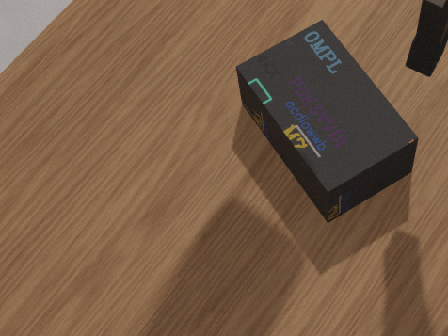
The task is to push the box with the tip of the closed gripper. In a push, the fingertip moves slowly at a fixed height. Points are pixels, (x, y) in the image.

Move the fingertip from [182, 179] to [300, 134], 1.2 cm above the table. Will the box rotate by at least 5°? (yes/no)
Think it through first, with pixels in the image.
In the image, it goes mostly right.
The center of mass is at [325, 120].
The push's line passes through the center of mass.
Pushing right, through the center of mass, slides it with almost no turn.
Answer: no
